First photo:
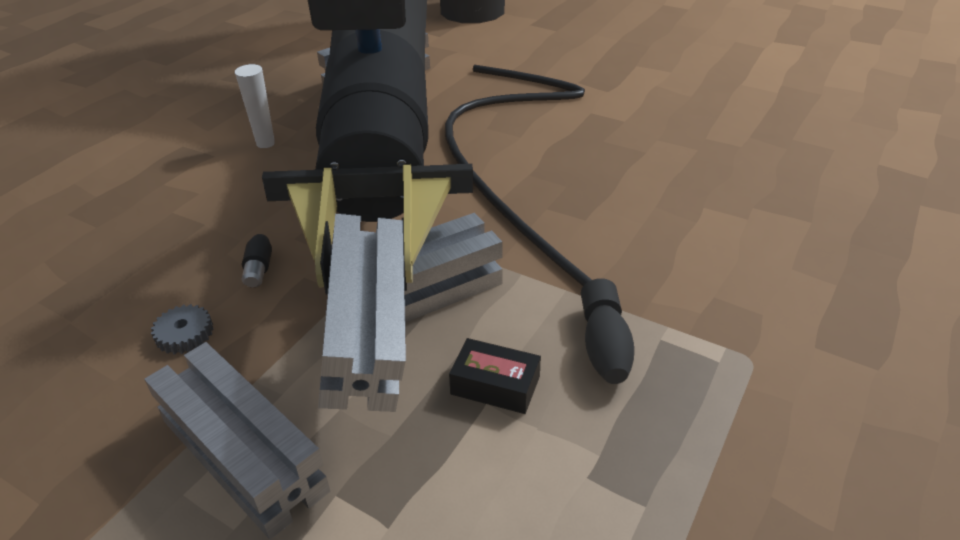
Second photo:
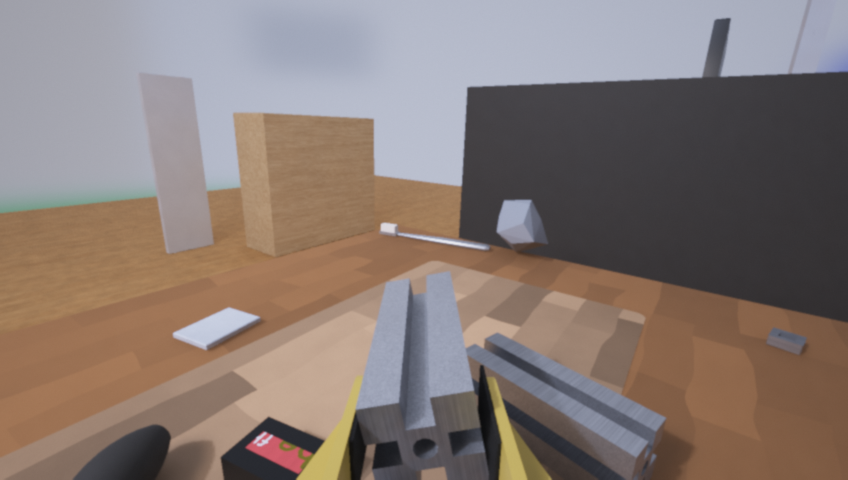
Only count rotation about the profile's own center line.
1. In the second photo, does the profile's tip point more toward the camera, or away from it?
away
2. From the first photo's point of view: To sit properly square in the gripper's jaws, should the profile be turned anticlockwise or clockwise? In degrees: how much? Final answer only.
anticlockwise, 11°
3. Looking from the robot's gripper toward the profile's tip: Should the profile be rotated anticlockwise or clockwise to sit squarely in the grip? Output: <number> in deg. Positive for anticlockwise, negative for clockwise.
-11
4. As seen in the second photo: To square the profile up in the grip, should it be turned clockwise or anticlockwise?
clockwise
